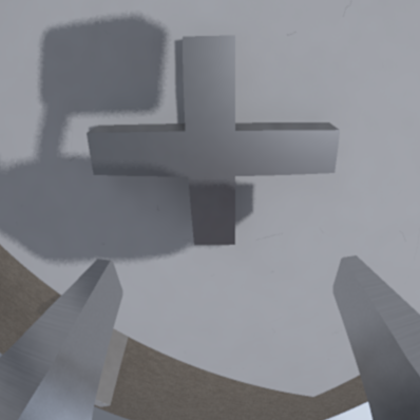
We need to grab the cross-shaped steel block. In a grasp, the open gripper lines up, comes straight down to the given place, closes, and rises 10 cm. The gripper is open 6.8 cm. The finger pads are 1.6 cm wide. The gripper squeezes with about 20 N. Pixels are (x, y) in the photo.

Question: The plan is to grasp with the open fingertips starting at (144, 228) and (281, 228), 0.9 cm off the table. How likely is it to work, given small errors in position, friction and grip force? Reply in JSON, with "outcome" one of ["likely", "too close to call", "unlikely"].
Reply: {"outcome": "likely"}
